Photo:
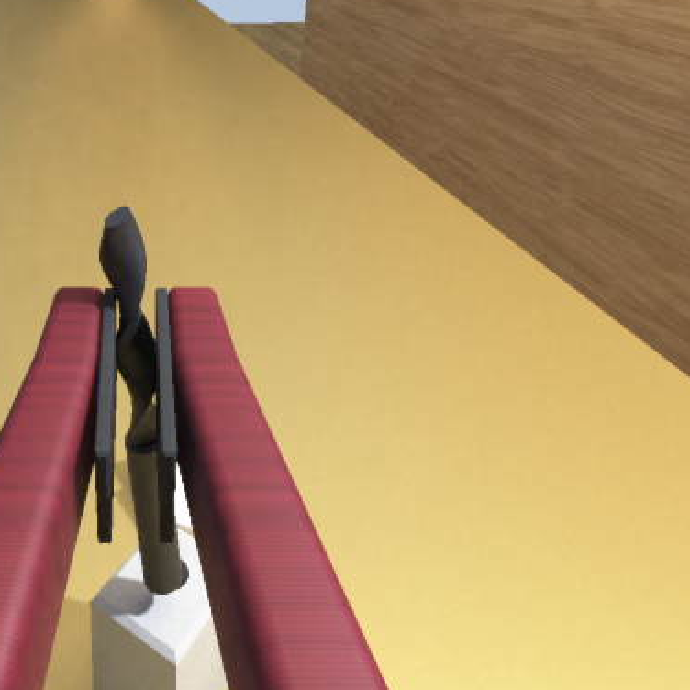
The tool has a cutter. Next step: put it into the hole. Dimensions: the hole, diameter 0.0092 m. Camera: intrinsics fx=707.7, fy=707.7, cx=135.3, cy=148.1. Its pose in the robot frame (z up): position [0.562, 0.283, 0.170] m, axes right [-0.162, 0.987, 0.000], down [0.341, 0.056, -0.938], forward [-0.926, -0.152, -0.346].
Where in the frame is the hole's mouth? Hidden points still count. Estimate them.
x=168, y=572
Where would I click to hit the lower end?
x=163, y=579
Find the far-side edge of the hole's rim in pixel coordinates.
x=169, y=554
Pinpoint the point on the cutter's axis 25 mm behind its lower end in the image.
x=152, y=489
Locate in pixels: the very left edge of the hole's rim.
x=148, y=571
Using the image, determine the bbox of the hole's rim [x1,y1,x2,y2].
[148, 554, 188, 591]
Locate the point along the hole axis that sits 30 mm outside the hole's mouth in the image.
x=171, y=469
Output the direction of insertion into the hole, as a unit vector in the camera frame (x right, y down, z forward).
[0.00, 0.94, 0.35]
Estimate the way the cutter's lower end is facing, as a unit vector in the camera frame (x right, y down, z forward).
[0.11, 0.94, 0.34]
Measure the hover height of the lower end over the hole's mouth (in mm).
6.8
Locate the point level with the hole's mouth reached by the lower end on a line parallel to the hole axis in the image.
x=162, y=602
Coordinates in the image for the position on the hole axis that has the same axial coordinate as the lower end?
x=169, y=550
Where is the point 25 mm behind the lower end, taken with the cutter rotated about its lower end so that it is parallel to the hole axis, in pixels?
x=165, y=489
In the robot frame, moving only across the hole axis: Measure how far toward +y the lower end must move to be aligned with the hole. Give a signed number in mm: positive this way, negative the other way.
0.4
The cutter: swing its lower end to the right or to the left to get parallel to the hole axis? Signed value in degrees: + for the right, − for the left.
-6
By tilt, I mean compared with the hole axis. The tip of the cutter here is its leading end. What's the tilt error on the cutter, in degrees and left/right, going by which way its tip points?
6° right
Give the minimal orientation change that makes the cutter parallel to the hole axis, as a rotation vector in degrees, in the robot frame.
[-6, 0, 0]
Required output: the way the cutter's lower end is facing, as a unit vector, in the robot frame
[-0.01, 0.11, -0.99]
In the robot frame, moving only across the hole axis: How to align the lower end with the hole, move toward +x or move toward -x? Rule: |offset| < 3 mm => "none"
-x
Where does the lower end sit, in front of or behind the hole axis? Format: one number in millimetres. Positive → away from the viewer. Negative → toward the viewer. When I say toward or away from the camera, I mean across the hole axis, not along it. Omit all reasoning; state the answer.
-7.2
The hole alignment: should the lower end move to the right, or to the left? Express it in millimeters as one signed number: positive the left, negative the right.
-1.2
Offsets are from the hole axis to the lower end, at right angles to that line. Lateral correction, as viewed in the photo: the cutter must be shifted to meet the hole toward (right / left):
Right
